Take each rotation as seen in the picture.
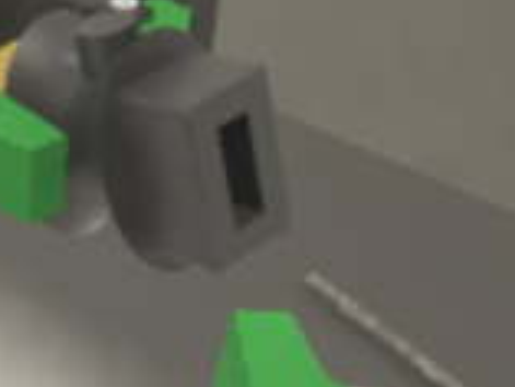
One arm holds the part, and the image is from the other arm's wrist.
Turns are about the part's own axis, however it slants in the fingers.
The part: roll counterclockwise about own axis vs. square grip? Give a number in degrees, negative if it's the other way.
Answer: 5
